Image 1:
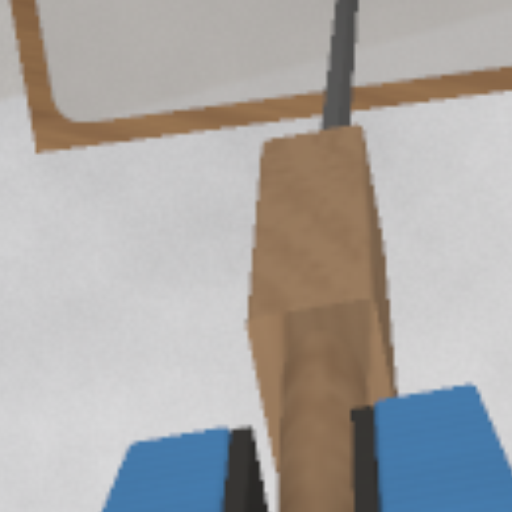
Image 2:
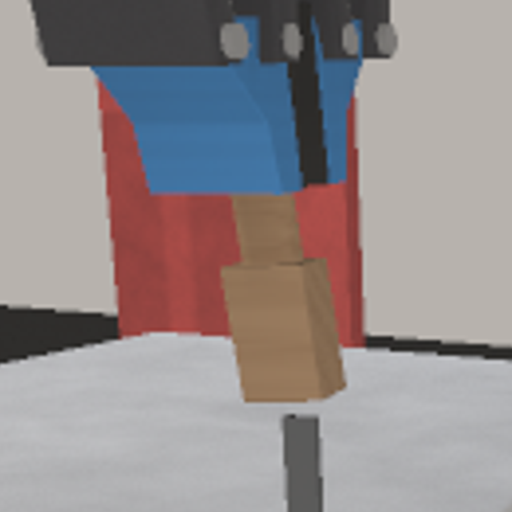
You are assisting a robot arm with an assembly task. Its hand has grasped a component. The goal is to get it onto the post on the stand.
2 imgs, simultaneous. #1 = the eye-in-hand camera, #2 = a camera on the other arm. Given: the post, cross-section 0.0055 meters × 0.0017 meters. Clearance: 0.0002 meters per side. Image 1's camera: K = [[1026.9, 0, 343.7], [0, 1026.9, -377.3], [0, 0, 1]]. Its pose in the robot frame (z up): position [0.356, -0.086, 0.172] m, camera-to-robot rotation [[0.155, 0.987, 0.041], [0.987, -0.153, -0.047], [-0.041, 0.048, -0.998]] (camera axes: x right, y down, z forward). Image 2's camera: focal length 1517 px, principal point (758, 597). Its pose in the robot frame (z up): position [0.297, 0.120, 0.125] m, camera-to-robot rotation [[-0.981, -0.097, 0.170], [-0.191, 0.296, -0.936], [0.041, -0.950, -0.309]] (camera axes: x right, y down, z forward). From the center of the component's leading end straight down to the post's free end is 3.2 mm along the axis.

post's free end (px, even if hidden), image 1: (332, 163)
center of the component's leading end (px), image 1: (323, 195)
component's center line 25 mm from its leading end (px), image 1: (325, 438)
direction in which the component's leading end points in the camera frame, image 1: [-0.03, -0.13, 0.99]
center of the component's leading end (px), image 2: (295, 395)
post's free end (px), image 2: (300, 416)
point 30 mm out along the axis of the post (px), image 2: (290, 224)
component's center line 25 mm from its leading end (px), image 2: (269, 236)
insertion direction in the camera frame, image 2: [-0.04, 0.95, 0.31]
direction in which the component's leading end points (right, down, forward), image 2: [0.06, 0.94, 0.34]
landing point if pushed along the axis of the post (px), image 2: (296, 415)
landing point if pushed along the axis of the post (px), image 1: (325, 175)

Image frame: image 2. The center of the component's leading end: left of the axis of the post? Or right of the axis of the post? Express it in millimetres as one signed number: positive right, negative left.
-1

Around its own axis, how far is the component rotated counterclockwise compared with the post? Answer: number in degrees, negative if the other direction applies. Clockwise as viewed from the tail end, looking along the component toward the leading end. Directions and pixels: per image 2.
1

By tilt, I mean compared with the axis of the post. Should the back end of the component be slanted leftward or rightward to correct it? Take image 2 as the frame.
It should be slanted rightward.

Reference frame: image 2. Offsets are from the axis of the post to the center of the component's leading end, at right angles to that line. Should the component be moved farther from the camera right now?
No

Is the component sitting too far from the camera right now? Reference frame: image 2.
Yes

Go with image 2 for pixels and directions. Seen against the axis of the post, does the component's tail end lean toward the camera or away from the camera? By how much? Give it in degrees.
0 degrees

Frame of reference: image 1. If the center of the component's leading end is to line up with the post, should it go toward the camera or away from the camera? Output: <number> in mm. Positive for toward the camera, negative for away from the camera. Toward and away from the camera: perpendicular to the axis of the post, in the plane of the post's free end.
1

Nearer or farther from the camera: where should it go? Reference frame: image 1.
nearer
